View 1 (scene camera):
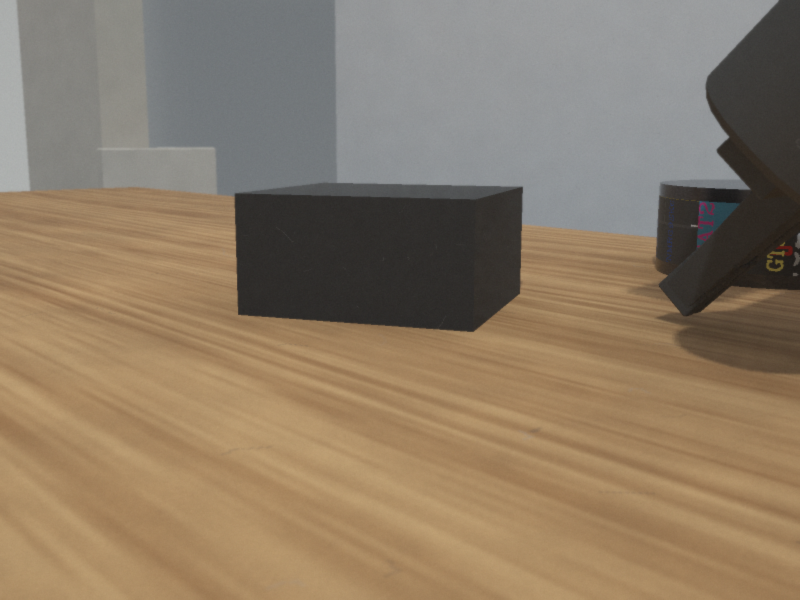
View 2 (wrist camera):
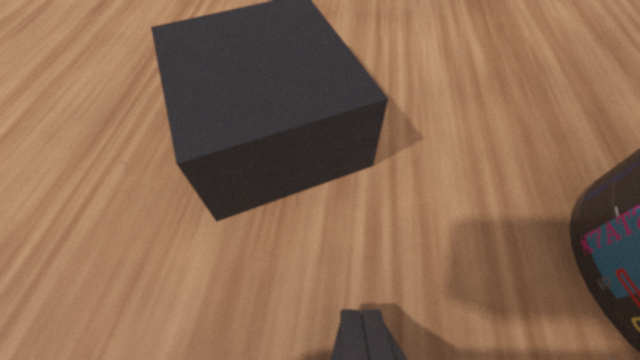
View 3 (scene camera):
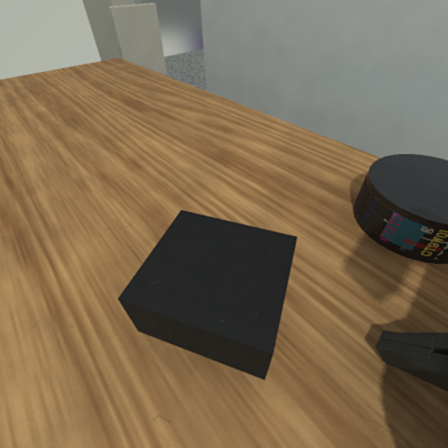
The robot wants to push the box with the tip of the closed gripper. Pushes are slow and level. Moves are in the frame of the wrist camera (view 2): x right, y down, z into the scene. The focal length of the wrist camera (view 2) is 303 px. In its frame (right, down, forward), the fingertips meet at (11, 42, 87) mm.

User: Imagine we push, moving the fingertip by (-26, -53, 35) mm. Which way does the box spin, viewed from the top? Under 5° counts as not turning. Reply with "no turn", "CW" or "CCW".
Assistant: no turn

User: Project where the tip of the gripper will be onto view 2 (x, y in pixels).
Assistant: (283, 152)

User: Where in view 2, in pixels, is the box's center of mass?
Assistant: (264, 98)
